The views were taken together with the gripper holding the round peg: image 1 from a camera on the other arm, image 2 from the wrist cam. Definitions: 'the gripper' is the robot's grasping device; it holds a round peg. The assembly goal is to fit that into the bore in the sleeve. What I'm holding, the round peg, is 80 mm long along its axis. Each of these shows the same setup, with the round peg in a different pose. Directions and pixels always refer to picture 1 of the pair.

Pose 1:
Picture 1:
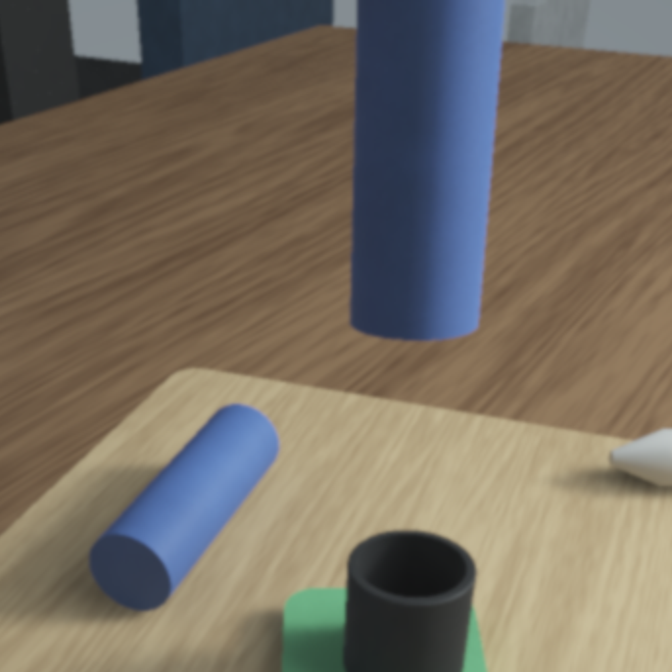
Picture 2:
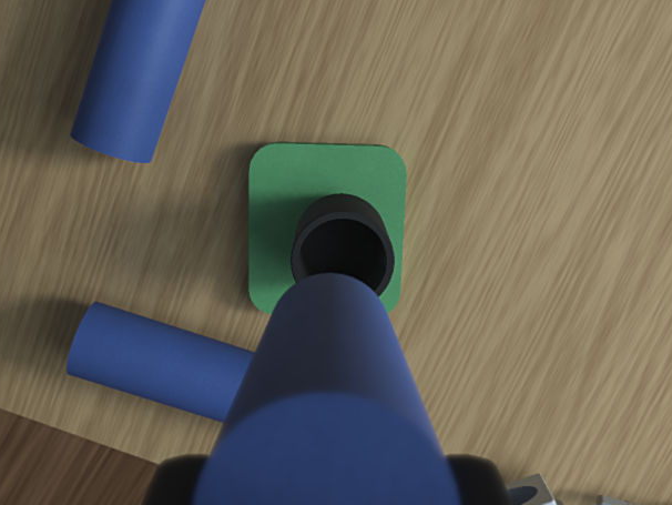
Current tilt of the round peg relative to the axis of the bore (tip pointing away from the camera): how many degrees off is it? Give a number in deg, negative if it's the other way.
-8
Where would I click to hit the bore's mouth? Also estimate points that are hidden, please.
(411, 564)
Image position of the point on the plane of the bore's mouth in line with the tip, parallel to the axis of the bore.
(394, 563)
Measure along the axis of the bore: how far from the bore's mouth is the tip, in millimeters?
60 mm

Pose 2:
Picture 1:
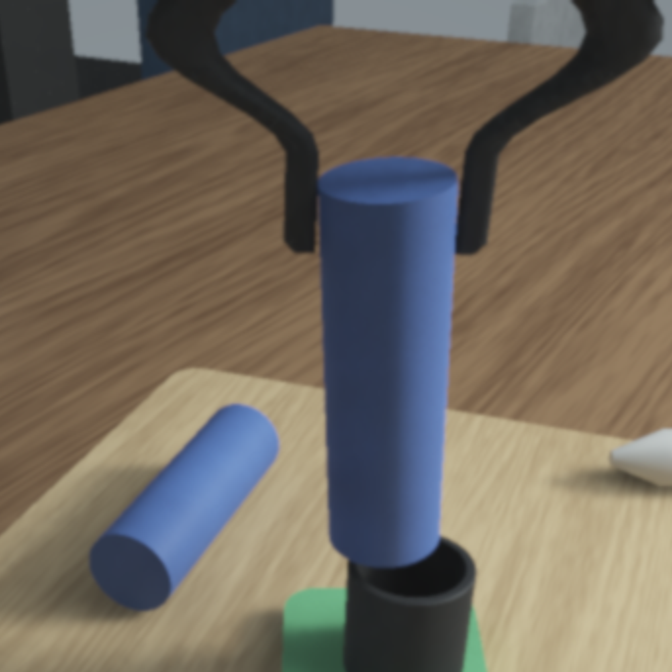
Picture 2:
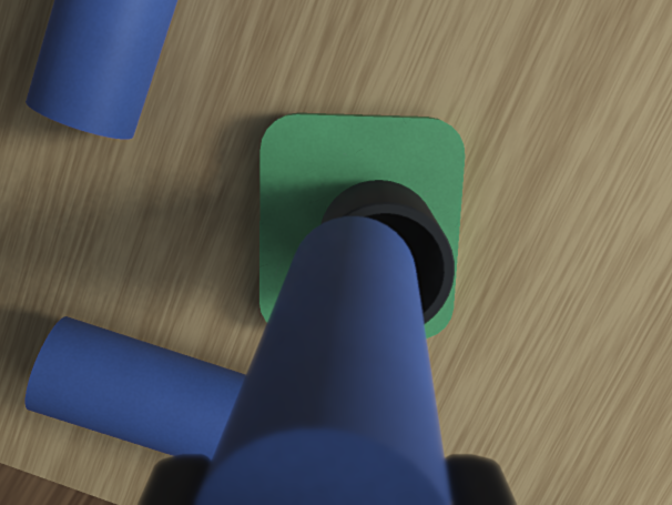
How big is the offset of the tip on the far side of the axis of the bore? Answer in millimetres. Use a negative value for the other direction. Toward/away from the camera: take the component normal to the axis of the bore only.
0
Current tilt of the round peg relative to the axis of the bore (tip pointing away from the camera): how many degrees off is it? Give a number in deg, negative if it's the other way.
2
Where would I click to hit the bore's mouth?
(411, 564)
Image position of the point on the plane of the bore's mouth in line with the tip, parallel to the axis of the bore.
(381, 561)
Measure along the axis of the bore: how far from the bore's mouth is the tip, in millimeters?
8 mm

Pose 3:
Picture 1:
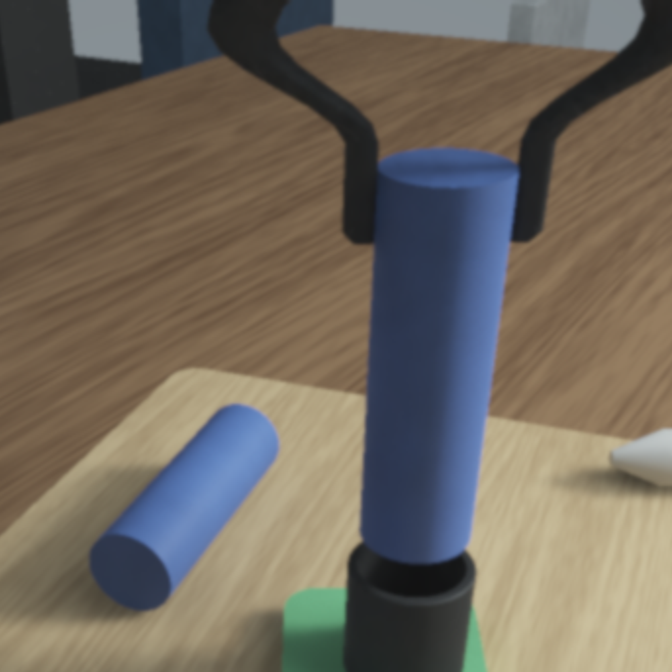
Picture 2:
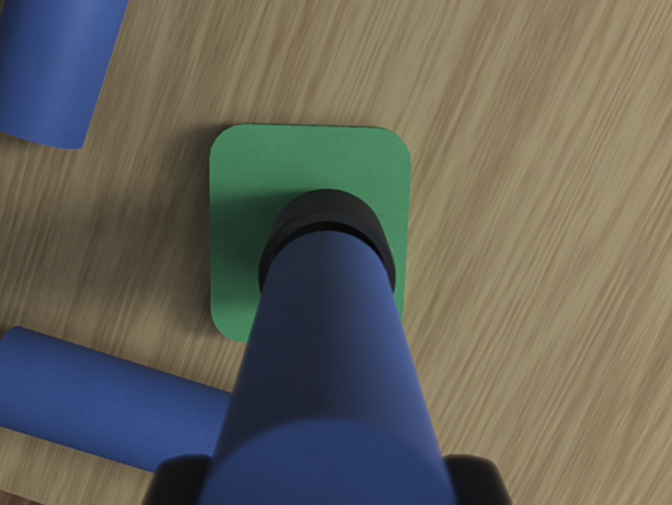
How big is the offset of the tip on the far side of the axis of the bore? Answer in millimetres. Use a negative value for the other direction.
0
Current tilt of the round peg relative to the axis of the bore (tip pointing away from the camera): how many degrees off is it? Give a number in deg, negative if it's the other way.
0
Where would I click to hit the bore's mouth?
(411, 564)
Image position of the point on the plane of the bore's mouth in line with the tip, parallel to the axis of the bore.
(411, 564)
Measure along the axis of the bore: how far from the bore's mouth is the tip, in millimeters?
9 mm
